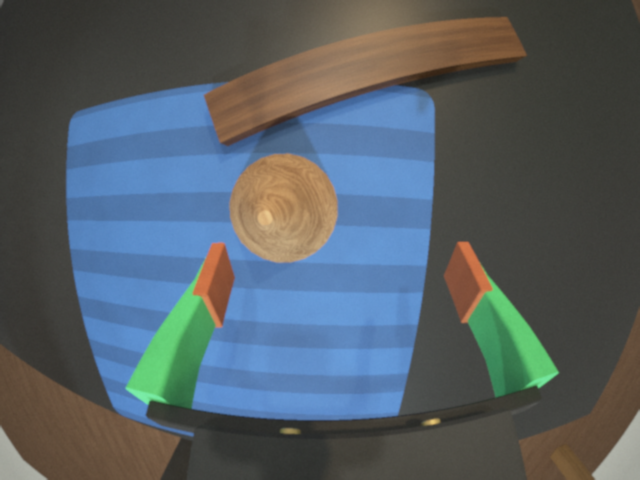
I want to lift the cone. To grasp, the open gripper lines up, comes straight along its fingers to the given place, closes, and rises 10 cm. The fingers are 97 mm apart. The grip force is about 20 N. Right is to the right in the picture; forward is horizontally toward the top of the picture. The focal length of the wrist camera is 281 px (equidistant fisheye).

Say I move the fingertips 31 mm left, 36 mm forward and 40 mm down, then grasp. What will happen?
A finger catches its edge, and pushes it aside.

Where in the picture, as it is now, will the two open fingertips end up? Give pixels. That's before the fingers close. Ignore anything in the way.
(198, 182) and (369, 179)

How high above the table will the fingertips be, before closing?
50 mm
